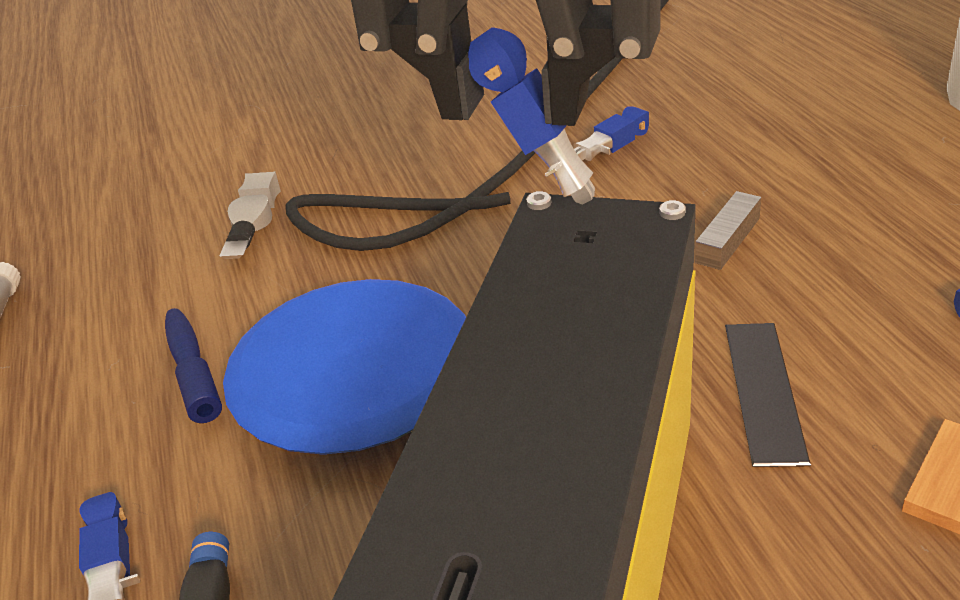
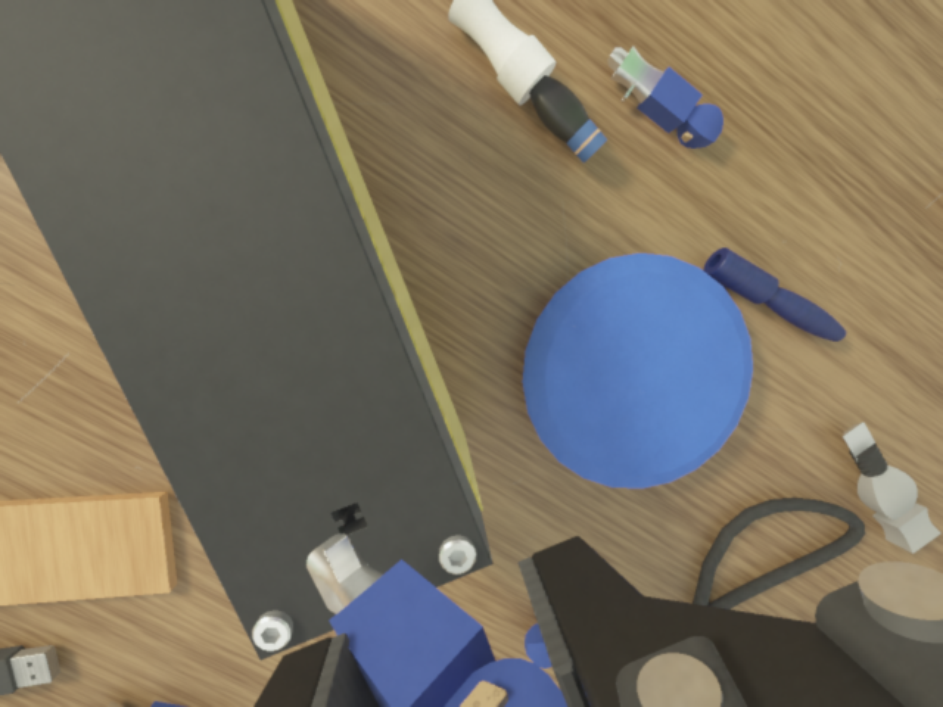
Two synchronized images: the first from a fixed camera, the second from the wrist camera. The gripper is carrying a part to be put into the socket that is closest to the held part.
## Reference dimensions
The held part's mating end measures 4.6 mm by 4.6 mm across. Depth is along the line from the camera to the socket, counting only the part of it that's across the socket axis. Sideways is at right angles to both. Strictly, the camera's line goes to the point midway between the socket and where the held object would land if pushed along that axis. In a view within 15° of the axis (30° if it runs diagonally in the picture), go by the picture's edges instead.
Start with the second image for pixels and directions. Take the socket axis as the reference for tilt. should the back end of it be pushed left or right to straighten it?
left
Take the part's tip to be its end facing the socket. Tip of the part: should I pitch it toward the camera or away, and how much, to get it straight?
Toward, 17°
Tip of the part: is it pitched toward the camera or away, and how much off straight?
Away, 17°
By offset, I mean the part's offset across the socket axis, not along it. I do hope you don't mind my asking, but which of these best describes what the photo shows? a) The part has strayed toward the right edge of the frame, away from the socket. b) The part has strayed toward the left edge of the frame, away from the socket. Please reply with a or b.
b
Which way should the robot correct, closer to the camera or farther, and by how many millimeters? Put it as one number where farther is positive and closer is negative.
-0.9 mm
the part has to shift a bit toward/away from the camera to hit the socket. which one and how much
toward, 0.9 mm
